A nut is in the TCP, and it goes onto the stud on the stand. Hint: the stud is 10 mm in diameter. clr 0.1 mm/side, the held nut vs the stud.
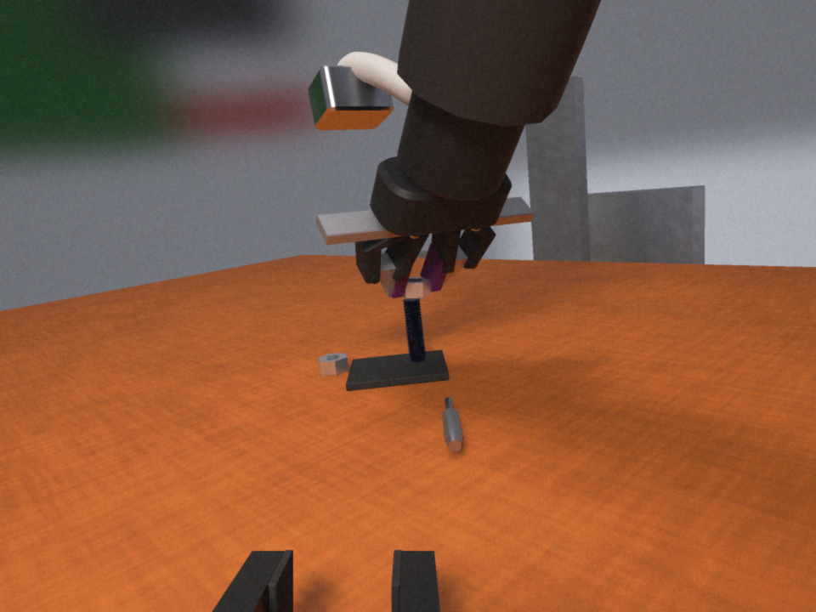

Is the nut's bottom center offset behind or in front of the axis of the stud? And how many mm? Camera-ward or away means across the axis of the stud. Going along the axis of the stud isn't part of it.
Can't tell exactly from this view: probably between 11.0 mm in front and 1.0 mm behind. A closer look or another angle would help.
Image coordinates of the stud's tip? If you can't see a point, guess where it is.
(411,299)
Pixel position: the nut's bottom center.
(413,295)
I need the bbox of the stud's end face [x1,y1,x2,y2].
[402, 297, 419, 301]
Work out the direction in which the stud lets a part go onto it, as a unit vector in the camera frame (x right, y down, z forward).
[0.11, 0.97, 0.21]
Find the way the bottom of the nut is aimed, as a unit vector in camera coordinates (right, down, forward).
[0.02, 0.97, 0.26]
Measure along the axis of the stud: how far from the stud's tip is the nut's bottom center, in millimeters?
2.7 mm
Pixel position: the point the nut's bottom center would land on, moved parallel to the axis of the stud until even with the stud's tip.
(414,300)
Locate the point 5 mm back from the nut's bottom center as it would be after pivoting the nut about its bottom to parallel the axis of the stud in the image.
(413,286)
